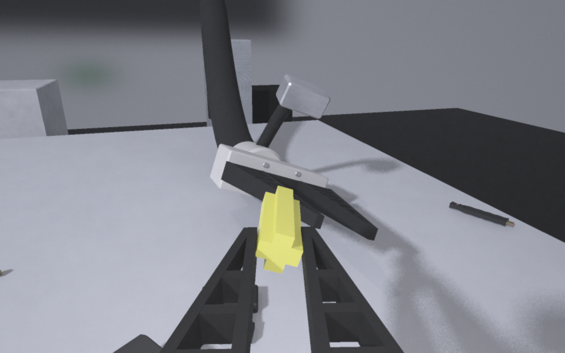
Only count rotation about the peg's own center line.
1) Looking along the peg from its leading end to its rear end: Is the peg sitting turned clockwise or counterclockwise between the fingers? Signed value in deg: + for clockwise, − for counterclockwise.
-17

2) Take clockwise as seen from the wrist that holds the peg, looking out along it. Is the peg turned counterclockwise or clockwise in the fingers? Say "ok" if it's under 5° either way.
Clockwise

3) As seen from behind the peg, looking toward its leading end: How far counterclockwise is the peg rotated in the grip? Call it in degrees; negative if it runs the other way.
-17
